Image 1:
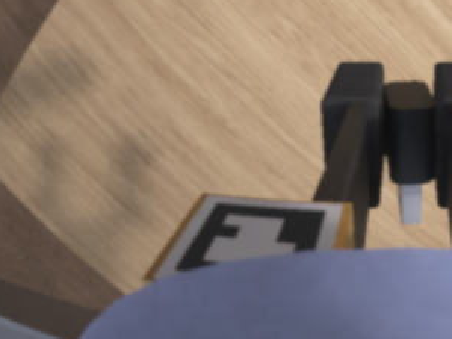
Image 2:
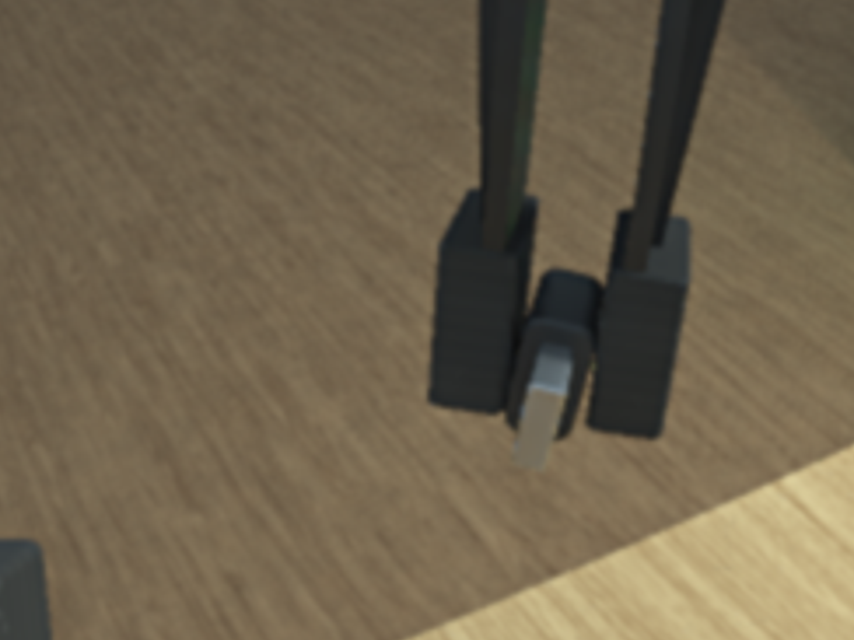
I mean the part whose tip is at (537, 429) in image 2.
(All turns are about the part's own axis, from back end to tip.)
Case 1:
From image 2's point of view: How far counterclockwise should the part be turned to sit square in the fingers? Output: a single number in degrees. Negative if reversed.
+6.3
